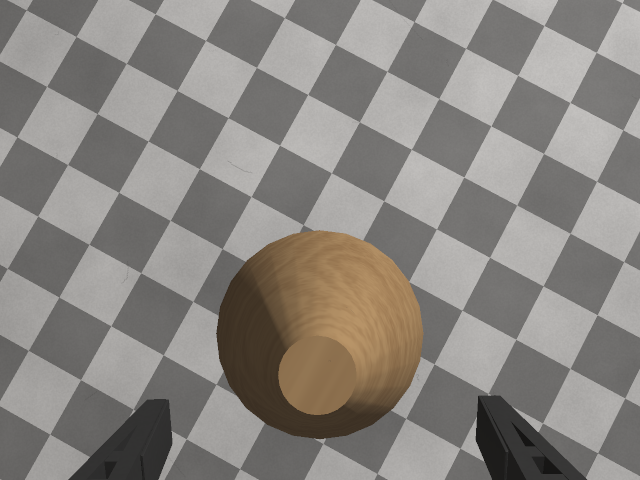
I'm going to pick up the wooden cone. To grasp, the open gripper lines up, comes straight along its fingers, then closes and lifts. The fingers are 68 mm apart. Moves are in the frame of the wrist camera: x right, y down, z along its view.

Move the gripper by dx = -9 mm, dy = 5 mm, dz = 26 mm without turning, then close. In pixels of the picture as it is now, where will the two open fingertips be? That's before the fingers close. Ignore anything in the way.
(160, 413) and (418, 410)

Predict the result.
It slips out as the fingers close.

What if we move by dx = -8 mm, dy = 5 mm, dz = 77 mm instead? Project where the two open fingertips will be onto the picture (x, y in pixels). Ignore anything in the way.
(200, 370) and (396, 368)

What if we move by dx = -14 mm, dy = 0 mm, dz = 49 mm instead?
(164, 373) and (390, 371)

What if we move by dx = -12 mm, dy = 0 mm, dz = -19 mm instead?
(83, 450) and (438, 446)
